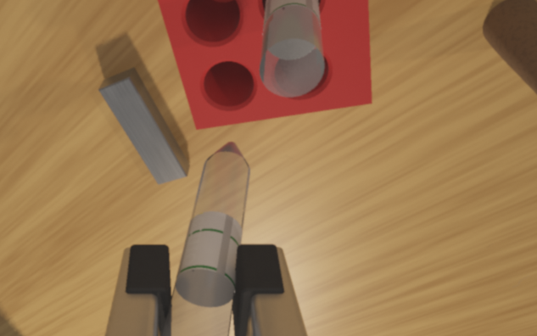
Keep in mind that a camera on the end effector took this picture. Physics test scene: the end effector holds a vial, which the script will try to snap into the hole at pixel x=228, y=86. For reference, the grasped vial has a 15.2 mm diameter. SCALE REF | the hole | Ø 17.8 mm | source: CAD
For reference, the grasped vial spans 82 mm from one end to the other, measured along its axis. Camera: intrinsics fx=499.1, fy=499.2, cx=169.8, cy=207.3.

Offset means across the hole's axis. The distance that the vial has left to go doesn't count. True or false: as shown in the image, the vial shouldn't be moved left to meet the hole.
False
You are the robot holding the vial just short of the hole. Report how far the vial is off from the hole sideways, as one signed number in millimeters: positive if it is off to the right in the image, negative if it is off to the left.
+4.4 mm
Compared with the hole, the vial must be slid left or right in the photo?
Left
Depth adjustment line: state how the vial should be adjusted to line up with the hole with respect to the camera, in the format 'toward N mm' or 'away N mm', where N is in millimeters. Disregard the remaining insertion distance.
toward 11.8 mm
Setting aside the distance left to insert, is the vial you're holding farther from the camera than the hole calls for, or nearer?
Farther
